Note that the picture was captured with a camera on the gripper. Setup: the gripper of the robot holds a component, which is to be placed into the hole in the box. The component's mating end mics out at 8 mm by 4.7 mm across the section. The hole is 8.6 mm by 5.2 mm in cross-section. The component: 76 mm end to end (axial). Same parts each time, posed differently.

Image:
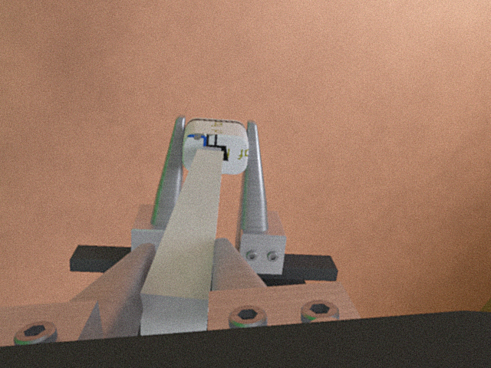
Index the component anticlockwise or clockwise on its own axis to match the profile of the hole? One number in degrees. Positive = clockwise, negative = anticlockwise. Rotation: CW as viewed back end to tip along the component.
0
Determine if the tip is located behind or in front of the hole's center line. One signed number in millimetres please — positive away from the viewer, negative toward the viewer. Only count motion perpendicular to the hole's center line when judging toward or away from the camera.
-0.7
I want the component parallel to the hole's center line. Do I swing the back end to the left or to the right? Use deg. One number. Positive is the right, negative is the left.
5
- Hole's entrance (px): (215, 152)
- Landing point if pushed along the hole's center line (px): (211, 150)
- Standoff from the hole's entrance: 2.1 mm

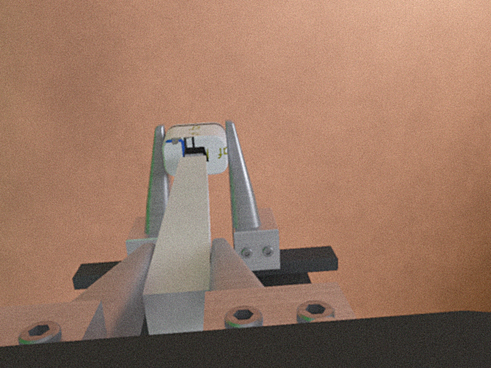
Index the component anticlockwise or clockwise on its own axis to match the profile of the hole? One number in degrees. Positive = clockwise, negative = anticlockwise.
0
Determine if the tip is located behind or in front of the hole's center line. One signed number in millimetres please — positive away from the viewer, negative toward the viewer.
0.0
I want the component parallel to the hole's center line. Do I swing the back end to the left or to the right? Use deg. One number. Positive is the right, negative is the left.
0
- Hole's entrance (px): (195, 154)
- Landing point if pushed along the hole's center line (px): (195, 154)
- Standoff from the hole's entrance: 5.1 mm

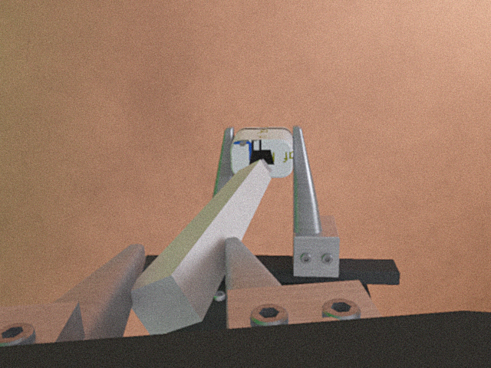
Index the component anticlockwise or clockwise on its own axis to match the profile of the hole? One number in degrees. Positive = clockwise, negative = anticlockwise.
29
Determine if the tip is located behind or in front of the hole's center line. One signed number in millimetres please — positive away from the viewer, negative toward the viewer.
0.1
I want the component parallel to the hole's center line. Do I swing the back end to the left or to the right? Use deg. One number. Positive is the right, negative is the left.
10
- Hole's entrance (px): (261, 157)
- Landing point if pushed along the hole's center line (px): (261, 157)
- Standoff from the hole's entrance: 10.5 mm

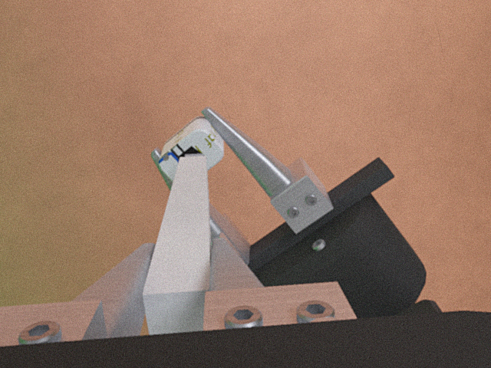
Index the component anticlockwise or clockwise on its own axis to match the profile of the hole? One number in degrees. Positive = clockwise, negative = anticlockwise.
-36
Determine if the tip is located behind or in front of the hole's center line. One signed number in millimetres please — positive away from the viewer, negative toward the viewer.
-2.0
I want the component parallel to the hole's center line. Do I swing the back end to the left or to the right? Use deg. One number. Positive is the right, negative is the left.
-1
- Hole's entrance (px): (189, 157)
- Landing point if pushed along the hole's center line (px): (195, 153)
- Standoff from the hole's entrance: 6.5 mm
